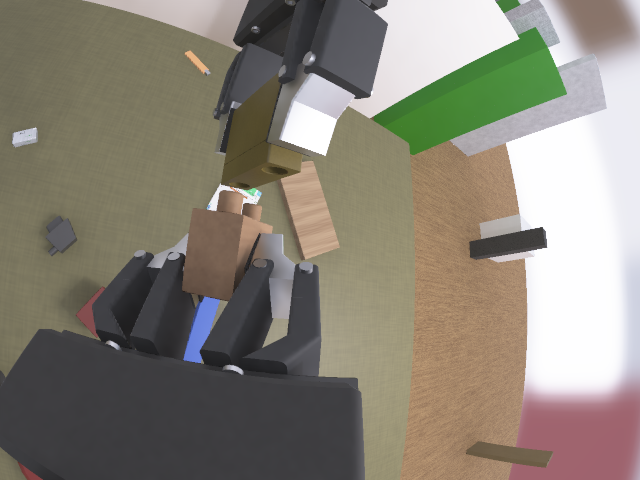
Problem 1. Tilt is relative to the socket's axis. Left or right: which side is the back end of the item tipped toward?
Left
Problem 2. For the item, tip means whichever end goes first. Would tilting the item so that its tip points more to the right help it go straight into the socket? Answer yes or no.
no
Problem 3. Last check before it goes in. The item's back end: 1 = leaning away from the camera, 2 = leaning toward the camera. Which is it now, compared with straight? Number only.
1
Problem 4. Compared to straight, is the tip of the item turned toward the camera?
Yes
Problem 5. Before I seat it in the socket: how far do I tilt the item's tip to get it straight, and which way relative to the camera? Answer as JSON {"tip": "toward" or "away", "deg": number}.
{"tip": "away", "deg": 4}
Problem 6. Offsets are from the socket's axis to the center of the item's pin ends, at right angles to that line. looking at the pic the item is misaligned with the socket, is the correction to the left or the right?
to the right
